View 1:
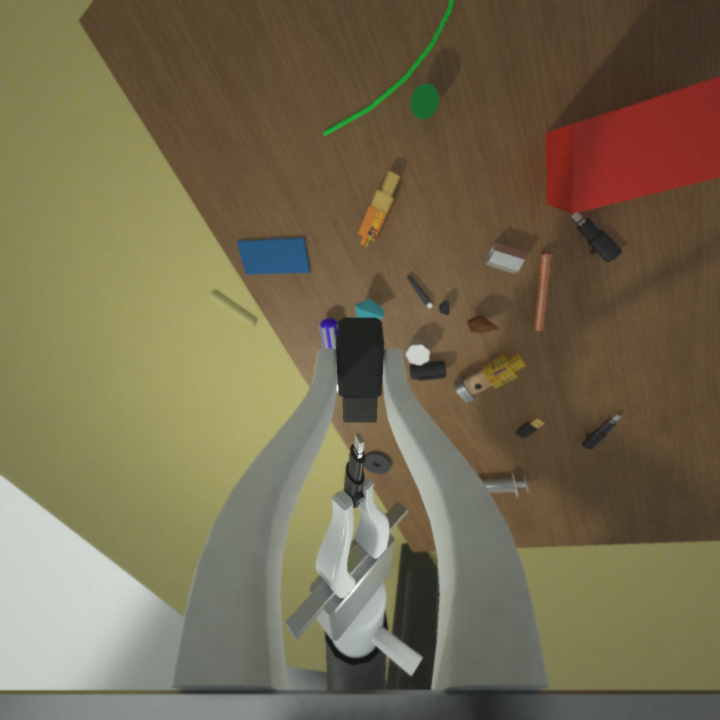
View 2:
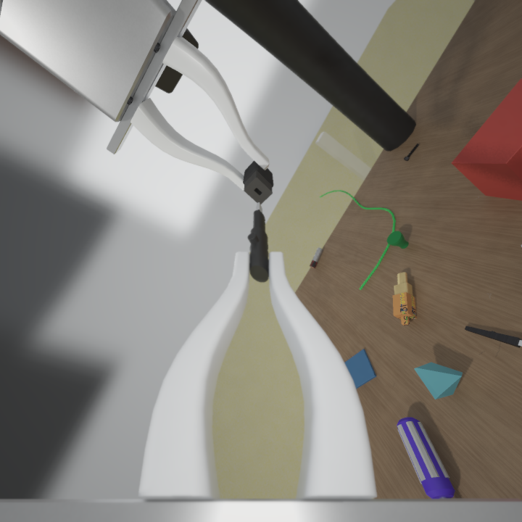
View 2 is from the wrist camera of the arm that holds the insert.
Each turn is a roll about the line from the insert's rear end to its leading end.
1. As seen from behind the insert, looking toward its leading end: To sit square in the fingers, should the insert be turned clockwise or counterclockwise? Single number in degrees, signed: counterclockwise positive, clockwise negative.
-21.7

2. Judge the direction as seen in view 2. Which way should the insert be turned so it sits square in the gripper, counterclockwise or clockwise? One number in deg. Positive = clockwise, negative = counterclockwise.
+21.7

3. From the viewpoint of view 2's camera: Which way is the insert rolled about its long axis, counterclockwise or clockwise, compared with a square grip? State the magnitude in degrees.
Counterclockwise, 21.7°
